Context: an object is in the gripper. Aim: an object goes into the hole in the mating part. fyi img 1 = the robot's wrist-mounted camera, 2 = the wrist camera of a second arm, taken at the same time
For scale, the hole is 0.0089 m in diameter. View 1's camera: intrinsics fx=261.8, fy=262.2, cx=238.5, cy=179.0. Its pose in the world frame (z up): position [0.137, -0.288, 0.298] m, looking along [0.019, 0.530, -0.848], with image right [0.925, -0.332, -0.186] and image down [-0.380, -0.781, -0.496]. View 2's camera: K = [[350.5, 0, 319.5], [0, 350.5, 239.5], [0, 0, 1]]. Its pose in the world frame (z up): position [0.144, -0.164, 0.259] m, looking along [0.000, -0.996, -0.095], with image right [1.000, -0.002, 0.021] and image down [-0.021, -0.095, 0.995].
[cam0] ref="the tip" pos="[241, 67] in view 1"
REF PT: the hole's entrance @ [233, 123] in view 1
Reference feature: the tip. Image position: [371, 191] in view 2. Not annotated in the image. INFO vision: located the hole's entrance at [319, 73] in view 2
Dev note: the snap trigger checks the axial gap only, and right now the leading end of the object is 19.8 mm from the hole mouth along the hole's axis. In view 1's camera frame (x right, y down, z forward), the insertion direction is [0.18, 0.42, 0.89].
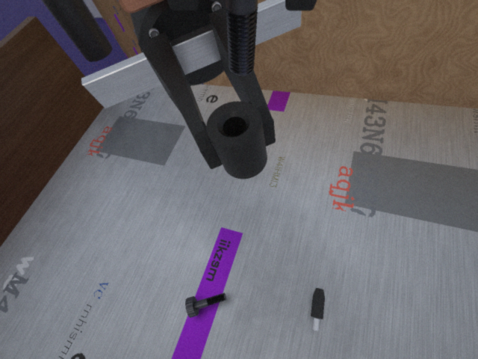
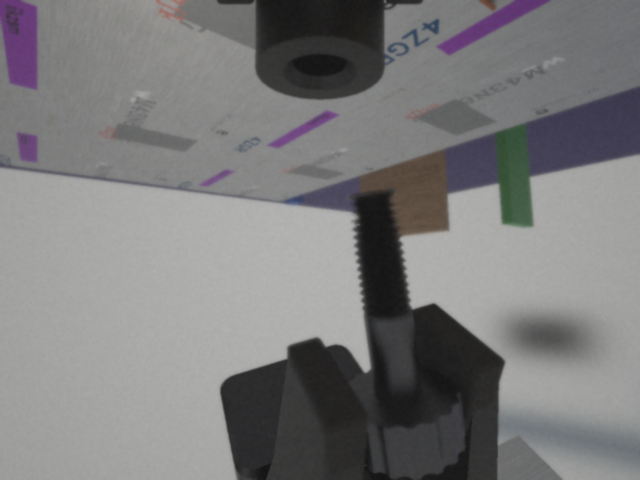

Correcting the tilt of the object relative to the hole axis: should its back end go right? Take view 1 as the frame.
No
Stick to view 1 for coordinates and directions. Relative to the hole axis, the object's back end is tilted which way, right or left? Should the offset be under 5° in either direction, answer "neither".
Right
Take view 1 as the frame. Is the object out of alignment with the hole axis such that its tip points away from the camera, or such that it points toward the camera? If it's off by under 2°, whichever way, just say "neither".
Away
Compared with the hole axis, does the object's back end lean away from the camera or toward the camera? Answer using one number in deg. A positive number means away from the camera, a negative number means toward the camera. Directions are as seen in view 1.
-4
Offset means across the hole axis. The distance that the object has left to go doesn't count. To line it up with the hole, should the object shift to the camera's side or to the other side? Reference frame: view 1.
the camera's side
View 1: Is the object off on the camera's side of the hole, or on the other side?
the other side
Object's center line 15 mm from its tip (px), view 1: [241, 21]
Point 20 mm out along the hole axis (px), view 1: [220, 83]
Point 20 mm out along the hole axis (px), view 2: [319, 195]
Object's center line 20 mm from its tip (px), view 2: [387, 315]
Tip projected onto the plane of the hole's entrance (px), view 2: [370, 64]
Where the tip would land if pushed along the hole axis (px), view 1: [250, 109]
